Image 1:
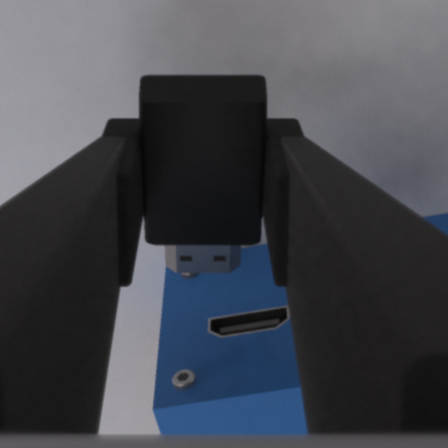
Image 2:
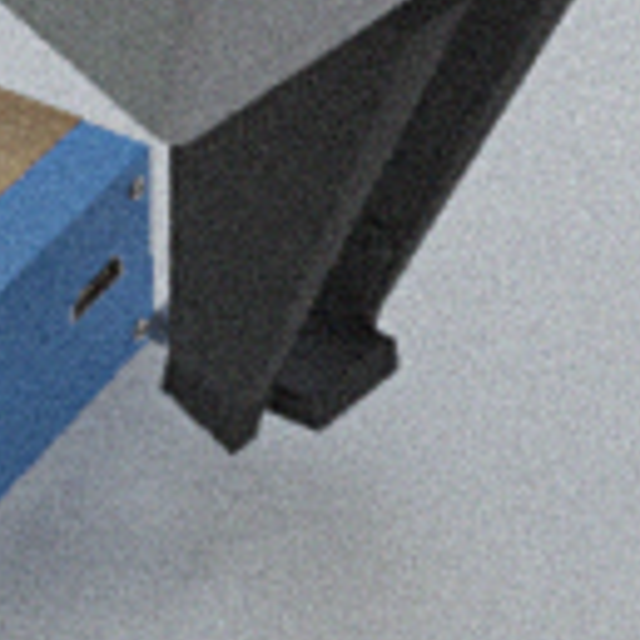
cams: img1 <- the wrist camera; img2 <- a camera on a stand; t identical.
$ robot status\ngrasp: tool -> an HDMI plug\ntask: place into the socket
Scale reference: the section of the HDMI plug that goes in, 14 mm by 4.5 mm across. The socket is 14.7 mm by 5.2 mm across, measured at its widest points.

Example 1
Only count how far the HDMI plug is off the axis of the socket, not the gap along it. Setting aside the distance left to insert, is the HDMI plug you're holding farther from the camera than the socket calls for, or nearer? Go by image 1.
Farther
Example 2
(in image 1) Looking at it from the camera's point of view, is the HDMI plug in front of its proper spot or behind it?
behind
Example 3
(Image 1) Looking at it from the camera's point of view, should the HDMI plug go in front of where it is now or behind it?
front
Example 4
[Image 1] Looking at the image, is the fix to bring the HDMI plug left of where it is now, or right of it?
The fix is to bring it right.
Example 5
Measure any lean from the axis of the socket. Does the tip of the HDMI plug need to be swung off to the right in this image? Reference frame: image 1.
Yes.
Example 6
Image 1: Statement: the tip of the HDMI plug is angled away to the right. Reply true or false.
false
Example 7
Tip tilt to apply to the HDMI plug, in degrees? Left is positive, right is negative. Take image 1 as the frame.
-10°
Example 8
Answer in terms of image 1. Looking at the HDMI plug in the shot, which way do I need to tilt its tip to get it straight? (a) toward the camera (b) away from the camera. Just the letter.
a
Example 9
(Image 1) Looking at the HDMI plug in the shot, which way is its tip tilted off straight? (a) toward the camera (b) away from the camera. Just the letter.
b
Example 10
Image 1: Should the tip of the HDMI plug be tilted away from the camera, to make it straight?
No
